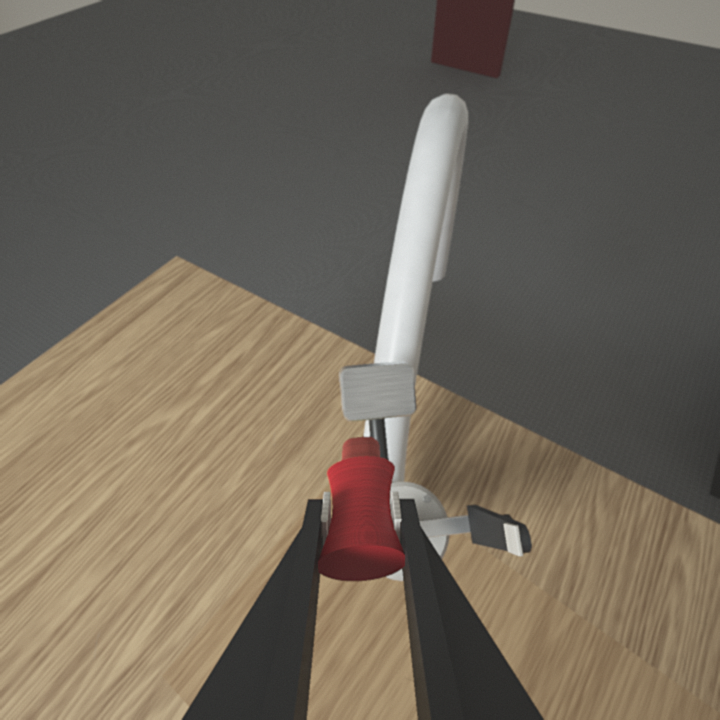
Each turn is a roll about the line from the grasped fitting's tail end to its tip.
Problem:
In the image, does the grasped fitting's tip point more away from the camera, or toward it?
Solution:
away

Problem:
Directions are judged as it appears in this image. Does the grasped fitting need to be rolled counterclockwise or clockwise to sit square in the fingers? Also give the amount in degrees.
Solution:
6 degrees clockwise
